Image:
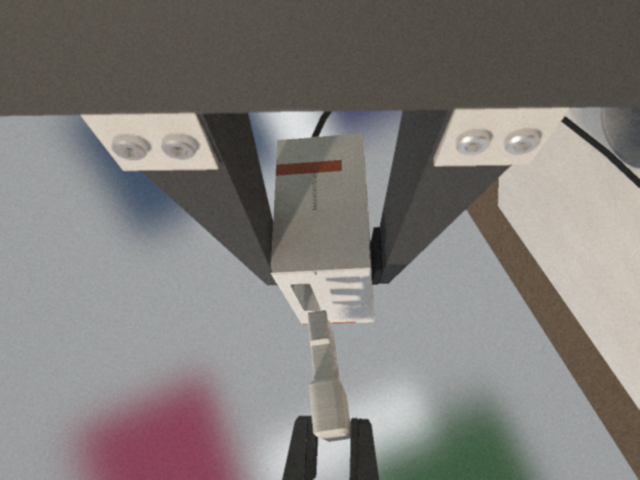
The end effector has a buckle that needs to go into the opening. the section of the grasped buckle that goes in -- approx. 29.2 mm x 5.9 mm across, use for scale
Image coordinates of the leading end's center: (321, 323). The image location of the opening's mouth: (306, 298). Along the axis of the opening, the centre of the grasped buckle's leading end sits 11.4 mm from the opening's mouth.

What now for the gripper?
Swing the buckle's rear end 7° left, pivoting on its leading end. Move the buckle 5 mm left and 9 mm away from the camera. Then slide it straight in.
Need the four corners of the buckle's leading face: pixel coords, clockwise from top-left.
(306, 312), (326, 309), (333, 332), (317, 334)
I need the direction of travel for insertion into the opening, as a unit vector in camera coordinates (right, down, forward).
[-0.01, -0.90, 0.44]
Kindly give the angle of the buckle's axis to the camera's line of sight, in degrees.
73
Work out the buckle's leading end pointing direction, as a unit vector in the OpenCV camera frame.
[-0.12, -0.88, 0.45]
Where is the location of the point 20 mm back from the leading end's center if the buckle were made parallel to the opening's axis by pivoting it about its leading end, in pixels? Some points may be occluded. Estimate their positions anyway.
(321, 386)
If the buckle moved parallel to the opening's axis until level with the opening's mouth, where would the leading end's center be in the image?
(321, 290)
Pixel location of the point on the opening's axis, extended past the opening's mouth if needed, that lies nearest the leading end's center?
(306, 330)
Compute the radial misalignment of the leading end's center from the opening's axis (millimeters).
10
